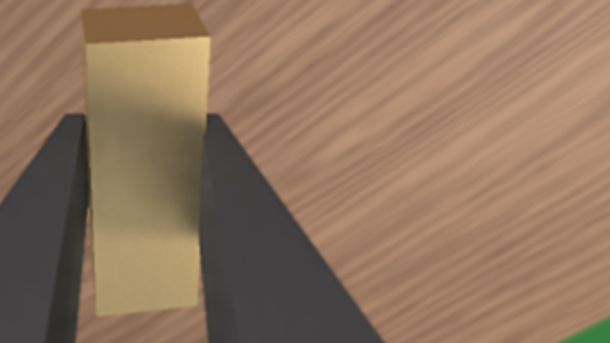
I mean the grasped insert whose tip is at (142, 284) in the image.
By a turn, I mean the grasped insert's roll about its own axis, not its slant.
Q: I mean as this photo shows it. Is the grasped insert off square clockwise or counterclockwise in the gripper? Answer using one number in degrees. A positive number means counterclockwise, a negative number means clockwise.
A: +8
